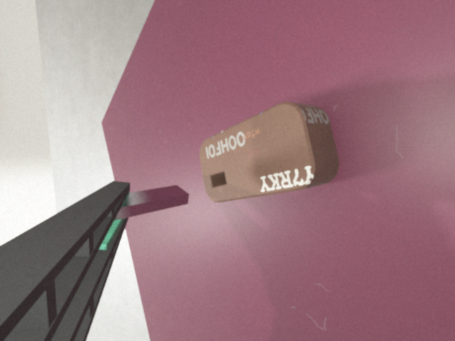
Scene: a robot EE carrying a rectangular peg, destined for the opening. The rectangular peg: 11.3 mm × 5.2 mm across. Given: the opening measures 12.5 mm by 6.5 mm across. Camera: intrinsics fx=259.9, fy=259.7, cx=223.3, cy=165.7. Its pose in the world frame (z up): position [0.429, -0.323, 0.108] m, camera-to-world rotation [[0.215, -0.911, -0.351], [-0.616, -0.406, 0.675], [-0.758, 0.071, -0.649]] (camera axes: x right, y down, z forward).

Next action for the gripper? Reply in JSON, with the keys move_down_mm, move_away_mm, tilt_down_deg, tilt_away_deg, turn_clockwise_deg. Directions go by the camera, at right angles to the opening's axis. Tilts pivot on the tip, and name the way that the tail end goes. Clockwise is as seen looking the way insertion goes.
{"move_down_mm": -4.6, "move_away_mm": -1.3, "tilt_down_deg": -1, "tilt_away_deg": 0, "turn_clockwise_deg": -31}
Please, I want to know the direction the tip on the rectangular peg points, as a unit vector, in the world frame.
[0.02, 0.02, -1.00]
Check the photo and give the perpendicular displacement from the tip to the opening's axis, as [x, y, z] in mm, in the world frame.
[4.5, 1.4, 0.0]
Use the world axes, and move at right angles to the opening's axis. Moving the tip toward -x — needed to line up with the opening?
No
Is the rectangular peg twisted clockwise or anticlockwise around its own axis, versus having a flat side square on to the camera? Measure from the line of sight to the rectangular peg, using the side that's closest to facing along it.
Clockwise
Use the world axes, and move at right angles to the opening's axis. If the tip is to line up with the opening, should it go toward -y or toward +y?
+y
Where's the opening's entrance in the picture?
(217, 179)
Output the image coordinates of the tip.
(182, 194)
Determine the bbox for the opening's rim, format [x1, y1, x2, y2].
[209, 171, 226, 187]
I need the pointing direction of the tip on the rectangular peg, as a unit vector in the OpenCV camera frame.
[0.75, -0.10, 0.65]
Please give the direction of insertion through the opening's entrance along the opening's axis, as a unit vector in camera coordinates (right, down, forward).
[0.76, -0.07, 0.65]
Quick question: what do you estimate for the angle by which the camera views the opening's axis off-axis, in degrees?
51
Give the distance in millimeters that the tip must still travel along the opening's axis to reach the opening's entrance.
22.2 mm
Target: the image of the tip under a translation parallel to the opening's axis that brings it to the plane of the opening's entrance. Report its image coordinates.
(217, 188)
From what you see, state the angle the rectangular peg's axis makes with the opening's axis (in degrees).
2
